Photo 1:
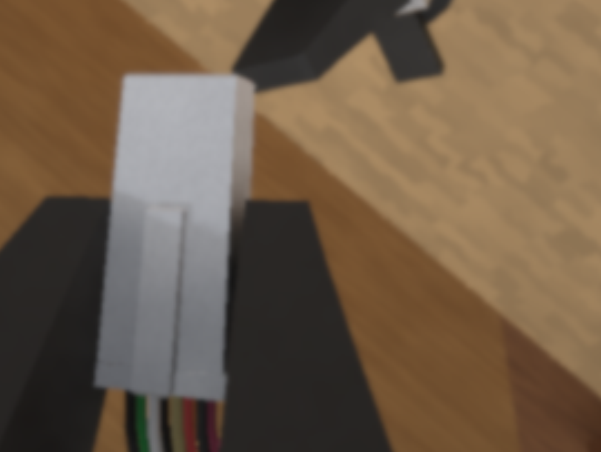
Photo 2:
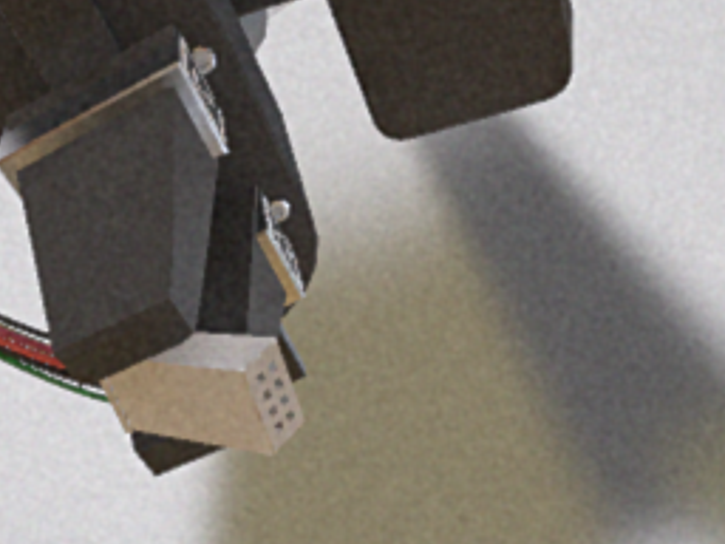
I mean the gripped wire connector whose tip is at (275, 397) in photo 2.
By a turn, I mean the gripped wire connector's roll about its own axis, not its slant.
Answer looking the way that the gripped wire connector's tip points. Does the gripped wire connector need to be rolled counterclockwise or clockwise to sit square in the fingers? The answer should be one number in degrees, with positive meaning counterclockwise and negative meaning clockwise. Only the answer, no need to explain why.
-13
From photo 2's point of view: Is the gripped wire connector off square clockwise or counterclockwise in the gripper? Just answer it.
clockwise
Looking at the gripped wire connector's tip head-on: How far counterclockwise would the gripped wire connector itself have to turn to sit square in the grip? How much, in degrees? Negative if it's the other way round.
13
